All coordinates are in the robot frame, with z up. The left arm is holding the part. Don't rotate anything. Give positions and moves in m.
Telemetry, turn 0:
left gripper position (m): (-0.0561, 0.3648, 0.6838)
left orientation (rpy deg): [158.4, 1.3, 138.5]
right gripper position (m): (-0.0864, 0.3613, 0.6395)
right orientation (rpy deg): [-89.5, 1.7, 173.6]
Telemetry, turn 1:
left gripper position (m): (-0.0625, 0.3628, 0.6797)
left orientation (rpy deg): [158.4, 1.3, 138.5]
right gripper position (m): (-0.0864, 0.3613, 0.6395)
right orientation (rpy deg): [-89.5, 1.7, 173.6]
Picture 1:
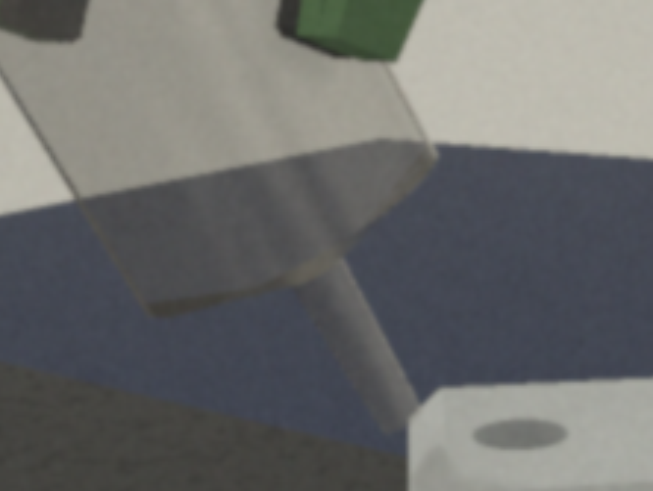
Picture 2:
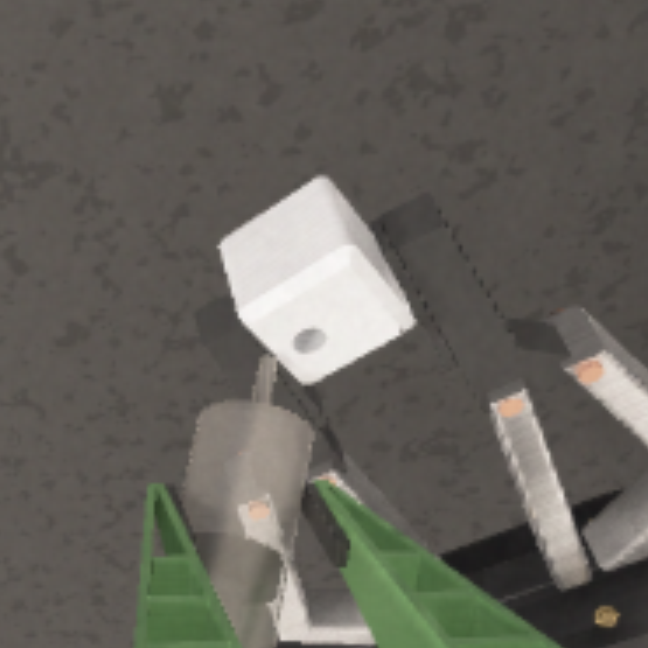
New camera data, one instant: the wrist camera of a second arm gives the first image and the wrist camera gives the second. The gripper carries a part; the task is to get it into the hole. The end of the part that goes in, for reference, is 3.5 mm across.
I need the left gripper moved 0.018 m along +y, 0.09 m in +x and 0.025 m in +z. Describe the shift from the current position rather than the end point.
(0.0900, 0.0180, 0.0250)

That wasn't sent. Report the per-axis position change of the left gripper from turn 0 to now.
(-0.0064, -0.0020, -0.0041)

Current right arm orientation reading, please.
[-89.5, 1.7, 173.6]

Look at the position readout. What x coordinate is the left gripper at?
-0.0625
